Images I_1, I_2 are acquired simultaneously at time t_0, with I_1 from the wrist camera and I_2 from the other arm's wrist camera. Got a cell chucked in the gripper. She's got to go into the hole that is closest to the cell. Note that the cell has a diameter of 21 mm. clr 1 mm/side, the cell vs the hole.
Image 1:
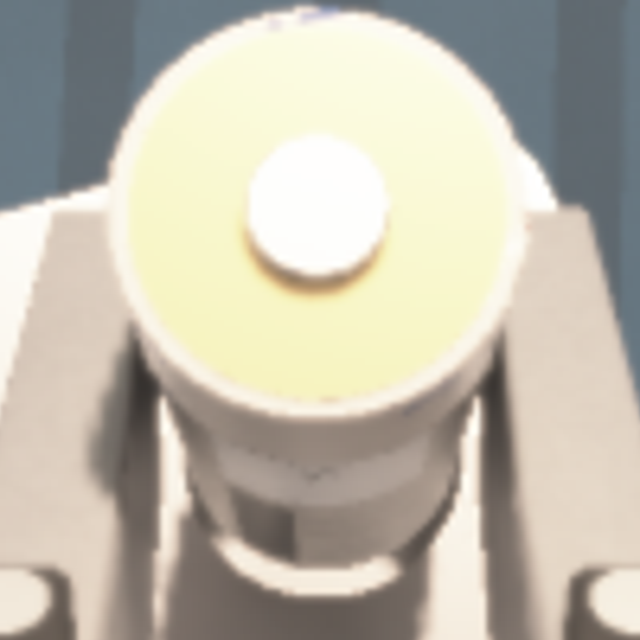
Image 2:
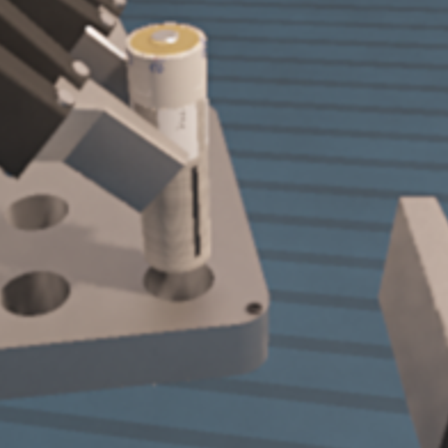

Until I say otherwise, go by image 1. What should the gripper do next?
It's lined up and straight, so push it straight in.
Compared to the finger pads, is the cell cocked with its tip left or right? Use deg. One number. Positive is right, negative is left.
0
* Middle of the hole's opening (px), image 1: (323, 457)
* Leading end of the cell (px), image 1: (322, 437)
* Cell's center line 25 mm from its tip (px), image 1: (321, 378)
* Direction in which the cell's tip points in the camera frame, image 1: [0.00, 0.16, 0.99]
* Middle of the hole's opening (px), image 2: (178, 278)
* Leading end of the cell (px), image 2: (177, 252)
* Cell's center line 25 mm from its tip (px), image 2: (173, 184)
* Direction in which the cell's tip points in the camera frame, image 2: [0.06, 0.78, 0.62]
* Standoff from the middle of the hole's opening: 10 mm
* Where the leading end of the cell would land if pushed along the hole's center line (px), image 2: (178, 278)
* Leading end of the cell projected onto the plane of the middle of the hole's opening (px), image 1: (322, 457)
